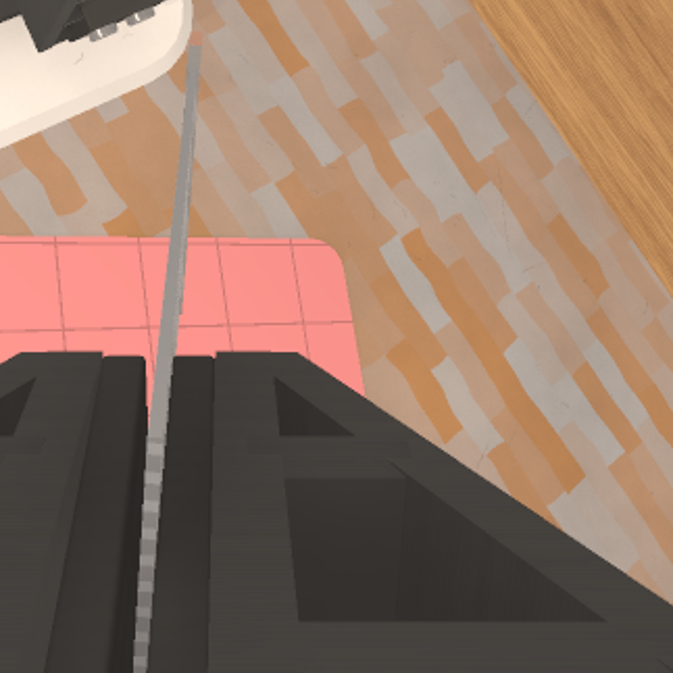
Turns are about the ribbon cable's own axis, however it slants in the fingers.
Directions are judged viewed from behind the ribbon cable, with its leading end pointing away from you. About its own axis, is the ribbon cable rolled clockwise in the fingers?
Yes
